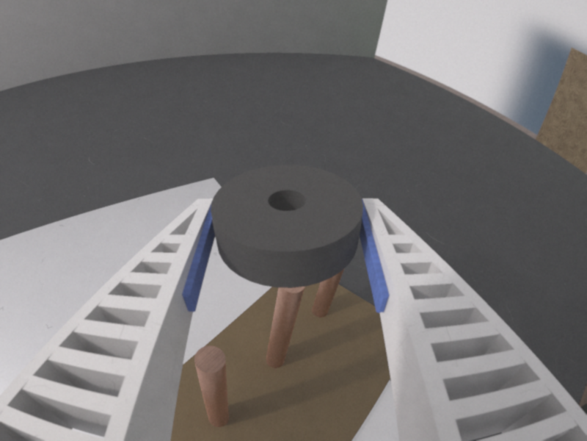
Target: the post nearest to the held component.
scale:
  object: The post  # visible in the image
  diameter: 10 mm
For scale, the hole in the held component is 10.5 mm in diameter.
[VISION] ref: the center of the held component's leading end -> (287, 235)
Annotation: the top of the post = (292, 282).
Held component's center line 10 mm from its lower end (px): (286, 207)
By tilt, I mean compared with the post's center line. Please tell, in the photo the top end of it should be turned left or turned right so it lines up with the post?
right
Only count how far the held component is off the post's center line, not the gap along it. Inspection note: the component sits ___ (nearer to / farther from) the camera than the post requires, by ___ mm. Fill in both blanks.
Nearer to, 9.9 mm
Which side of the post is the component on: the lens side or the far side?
the lens side
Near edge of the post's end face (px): (290, 292)
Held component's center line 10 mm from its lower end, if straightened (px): (292, 209)
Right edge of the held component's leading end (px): (357, 241)
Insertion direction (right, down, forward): [-0.14, 0.77, 0.62]
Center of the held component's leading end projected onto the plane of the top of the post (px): (275, 300)
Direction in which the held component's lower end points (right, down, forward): [0.00, 0.80, 0.60]
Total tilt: 9°
